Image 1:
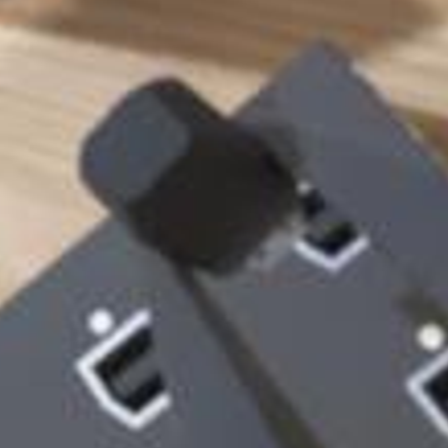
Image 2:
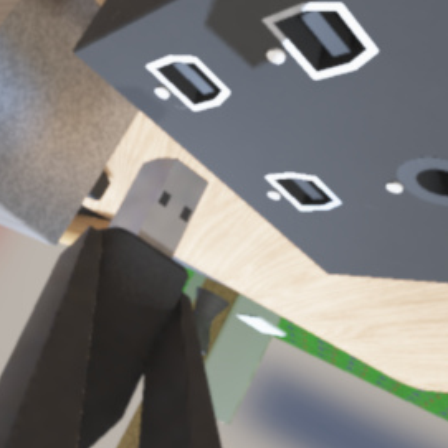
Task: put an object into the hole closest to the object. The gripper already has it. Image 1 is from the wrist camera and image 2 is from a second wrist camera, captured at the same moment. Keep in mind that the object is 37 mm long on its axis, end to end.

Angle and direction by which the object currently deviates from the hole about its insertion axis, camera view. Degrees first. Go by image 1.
7° counterclockwise

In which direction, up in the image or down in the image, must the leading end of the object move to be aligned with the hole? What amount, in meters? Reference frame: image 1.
0.0027 m up

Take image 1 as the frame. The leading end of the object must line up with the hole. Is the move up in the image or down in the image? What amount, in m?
0.0027 m up

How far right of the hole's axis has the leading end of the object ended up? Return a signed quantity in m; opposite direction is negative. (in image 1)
-0.0041

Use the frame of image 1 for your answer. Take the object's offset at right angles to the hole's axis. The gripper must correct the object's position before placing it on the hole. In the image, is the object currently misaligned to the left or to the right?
To the left
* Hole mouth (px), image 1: [331, 214]
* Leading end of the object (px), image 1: [263, 224]
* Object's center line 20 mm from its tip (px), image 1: [200, 185]
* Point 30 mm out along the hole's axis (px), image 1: [250, 154]
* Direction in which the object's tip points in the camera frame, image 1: [0.47, 0.30, 0.83]
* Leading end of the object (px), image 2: [179, 173]
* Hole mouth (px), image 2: [191, 82]
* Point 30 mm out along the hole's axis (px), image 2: [87, 274]
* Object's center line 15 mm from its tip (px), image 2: [129, 271]
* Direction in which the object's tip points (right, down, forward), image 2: [0.42, -0.84, 0.35]
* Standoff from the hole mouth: 0.0119 m
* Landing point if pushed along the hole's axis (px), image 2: [214, 104]
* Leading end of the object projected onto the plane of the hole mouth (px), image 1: [294, 244]
